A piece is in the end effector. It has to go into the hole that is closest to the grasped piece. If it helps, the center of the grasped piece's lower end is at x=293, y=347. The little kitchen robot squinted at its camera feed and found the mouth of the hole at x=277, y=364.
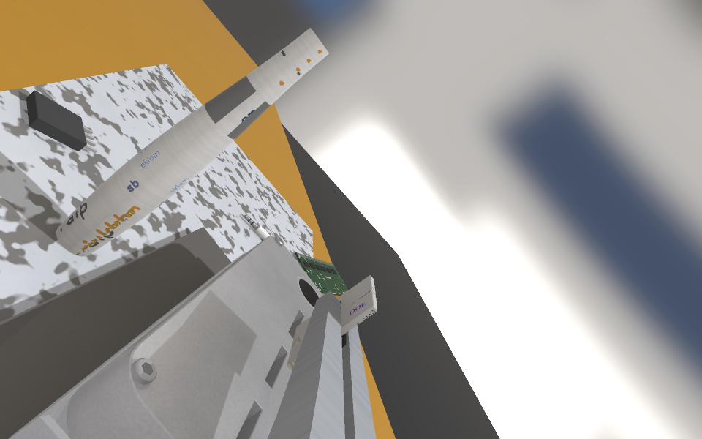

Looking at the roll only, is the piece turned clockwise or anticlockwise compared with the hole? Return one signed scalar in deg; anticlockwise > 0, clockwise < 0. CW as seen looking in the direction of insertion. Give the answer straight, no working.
+6
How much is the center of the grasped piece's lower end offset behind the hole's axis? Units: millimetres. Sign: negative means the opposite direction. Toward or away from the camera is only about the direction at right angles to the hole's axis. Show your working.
Leading end at x=293, y=347, hole at x=277, y=364
Gap along the axis ≈ 12.3 mm
Pushed straight in, it lands at x=264, y=367
Its miss has a component of 12.8 px toward the viewer
Scale that way ≈ 1.42 px/mm
Offset = 12.8 / 1.42 = 9.0 mm
=> -9.0
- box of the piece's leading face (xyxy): [286, 326, 300, 370]
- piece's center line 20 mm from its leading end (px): x=343, y=312
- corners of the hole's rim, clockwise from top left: x=282, y=344, x=288, y=351, x=272, y=388, x=265, y=380
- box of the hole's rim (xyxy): [265, 344, 288, 388]
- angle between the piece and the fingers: 90 degrees
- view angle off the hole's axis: 64 degrees
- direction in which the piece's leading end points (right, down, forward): [-0.80, 0.58, 0.15]
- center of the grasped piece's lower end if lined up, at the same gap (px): x=305, y=345
